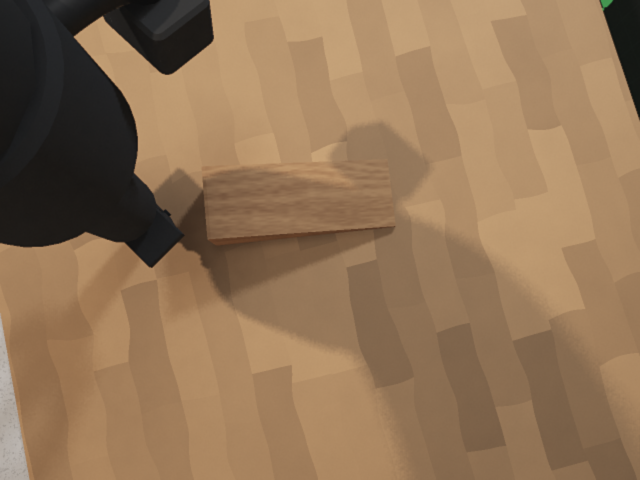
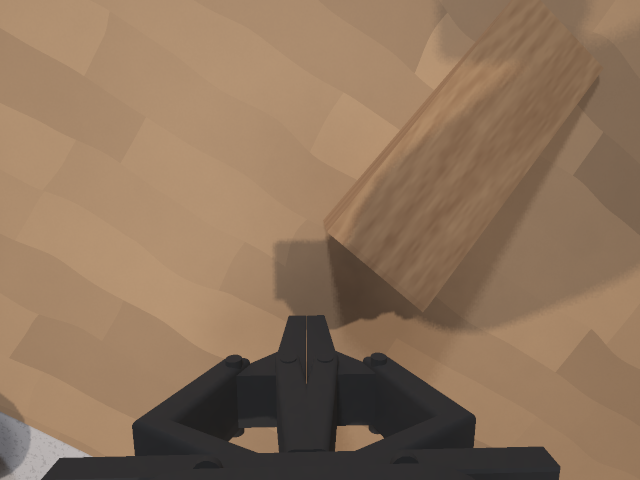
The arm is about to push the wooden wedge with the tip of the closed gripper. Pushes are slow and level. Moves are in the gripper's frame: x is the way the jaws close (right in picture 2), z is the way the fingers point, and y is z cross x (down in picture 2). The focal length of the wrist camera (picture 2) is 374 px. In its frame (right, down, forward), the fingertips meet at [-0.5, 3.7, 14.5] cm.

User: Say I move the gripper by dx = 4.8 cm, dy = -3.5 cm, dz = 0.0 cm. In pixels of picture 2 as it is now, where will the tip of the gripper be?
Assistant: [434, 244]

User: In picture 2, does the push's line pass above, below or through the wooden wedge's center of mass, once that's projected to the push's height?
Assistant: Below it

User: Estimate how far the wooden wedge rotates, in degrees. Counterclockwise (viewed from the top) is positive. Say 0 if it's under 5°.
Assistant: 15
